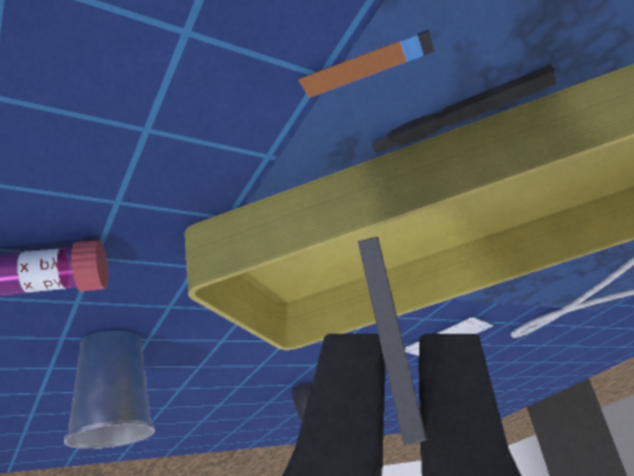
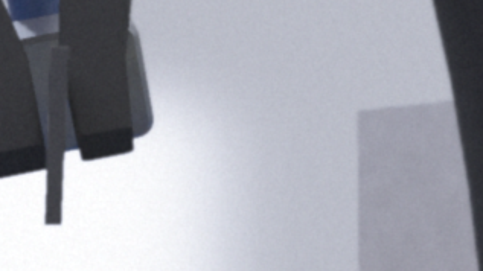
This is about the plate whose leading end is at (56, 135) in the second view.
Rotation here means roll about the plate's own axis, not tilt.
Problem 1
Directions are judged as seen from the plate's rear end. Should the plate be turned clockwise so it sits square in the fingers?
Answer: Yes
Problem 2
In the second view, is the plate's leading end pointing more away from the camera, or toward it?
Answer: Toward
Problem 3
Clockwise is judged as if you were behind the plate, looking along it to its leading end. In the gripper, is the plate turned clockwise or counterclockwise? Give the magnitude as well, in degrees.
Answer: 13 deg counterclockwise
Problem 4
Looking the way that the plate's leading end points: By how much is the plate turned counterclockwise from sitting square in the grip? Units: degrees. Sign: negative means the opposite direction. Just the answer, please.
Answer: 13
